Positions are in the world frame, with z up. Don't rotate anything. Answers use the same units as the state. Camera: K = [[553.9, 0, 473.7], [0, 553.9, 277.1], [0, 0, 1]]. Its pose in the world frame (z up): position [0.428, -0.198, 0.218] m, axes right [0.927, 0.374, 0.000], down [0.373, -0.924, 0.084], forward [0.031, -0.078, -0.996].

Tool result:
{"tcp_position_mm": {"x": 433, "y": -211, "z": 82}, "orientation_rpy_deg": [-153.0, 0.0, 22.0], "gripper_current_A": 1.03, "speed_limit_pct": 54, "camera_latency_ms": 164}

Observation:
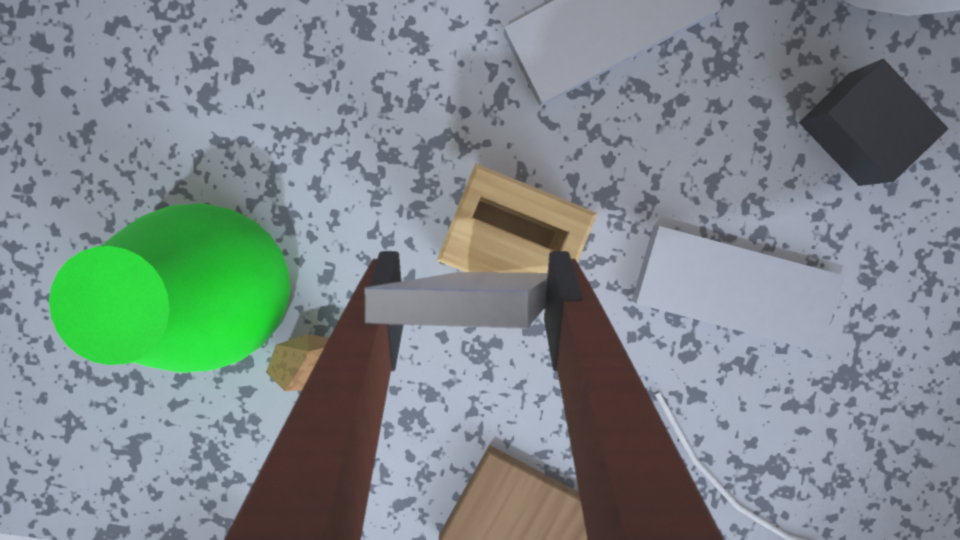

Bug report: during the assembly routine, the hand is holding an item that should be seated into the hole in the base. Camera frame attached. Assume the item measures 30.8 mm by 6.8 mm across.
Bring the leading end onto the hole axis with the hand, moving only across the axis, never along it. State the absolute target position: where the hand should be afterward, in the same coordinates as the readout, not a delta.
{"x": 431, "y": -192, "z": 82}
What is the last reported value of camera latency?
164 ms
